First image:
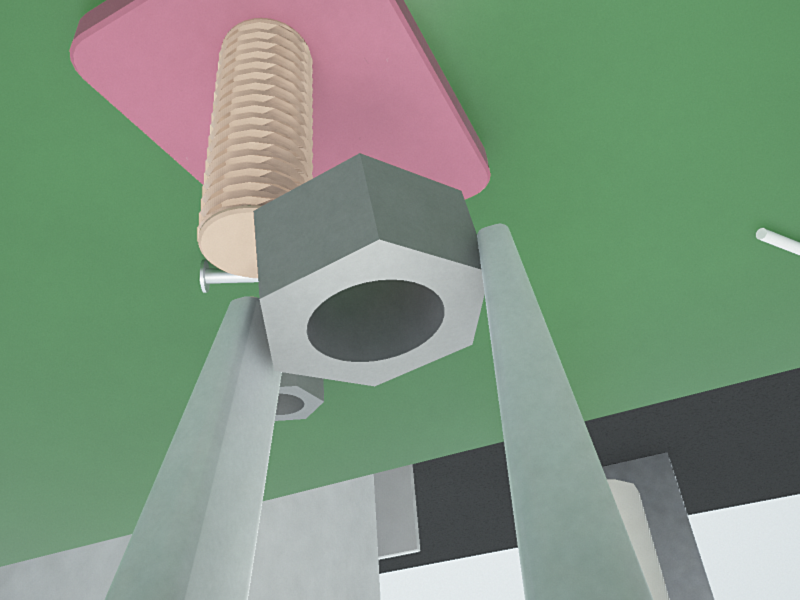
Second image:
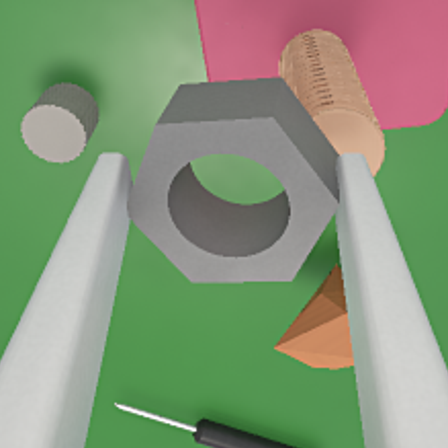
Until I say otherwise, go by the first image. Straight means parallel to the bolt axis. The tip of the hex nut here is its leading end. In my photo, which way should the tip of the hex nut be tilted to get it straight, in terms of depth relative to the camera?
Toward the camera
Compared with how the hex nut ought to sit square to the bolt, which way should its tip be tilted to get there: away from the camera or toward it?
Toward it
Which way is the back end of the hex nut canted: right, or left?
It's canted right.
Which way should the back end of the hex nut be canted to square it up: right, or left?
It should be canted left.
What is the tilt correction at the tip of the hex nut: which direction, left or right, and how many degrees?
Right, 5.8°
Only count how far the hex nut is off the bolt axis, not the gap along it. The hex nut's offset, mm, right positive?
17 mm
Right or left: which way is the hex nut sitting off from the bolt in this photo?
right
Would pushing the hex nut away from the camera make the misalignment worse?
No
